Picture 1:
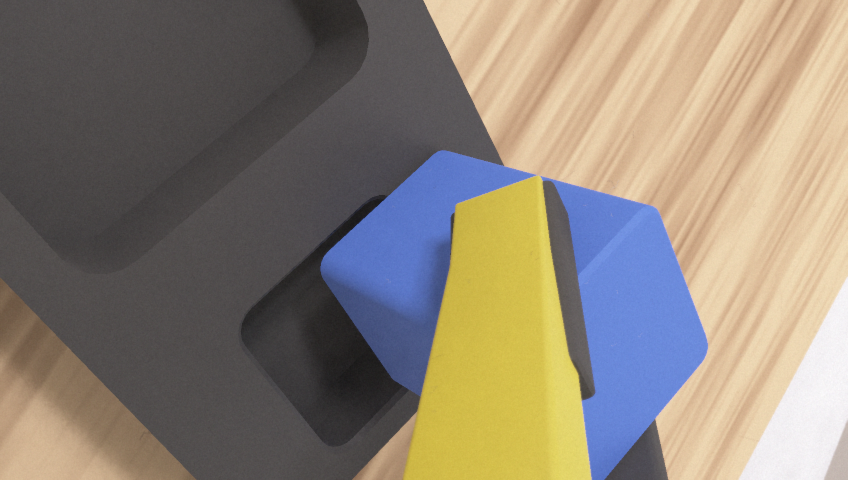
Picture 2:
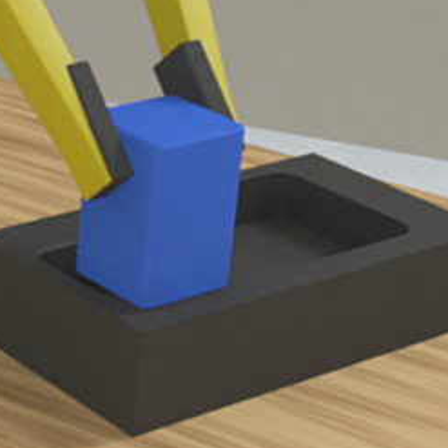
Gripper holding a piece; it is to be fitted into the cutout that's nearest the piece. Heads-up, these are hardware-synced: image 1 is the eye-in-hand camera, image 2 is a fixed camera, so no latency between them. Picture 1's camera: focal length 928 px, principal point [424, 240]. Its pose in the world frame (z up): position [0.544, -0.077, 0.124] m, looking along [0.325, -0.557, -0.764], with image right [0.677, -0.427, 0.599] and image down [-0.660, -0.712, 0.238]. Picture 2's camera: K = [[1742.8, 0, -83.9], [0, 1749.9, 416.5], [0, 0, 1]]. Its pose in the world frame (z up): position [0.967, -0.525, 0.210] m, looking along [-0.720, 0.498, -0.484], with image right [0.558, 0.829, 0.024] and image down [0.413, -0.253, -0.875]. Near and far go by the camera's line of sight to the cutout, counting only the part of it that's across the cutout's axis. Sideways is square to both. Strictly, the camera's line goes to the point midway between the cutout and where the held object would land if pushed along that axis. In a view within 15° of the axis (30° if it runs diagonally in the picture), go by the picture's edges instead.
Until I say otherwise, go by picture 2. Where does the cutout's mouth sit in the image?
[115, 261]
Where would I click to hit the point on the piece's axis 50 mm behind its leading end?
[165, 125]
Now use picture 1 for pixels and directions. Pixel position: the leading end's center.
[419, 267]
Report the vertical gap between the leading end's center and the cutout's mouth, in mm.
0.2 mm
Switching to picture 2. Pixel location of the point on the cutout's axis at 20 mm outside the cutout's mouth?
[120, 202]
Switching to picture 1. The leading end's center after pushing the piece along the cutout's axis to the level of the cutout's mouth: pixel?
[419, 267]
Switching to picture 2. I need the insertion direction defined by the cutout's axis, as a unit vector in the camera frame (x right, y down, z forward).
[-0.02, 0.87, 0.48]
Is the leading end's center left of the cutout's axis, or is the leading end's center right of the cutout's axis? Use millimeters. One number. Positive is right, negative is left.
11.6
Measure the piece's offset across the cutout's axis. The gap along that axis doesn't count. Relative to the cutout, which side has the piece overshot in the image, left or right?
Right
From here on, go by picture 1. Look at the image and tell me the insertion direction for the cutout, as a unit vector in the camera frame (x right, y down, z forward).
[-0.60, -0.24, 0.76]
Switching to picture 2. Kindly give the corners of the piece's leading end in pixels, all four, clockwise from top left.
[75, 271], [156, 249], [227, 286], [144, 310]
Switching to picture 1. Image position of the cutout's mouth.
[360, 327]
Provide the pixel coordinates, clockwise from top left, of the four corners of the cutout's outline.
[232, 329], [385, 189], [466, 325], [337, 458]
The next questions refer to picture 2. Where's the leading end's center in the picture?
[150, 278]
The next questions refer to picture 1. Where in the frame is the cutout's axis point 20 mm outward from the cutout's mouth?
[423, 362]
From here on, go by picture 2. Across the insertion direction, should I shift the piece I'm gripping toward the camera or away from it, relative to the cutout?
I should shift it away from the camera.
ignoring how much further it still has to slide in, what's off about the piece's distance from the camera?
it's too close
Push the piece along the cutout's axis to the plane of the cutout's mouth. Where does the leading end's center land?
[150, 279]
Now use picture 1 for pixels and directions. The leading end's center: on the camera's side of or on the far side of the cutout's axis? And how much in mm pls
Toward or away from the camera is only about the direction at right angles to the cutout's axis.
far side, 6.4 mm
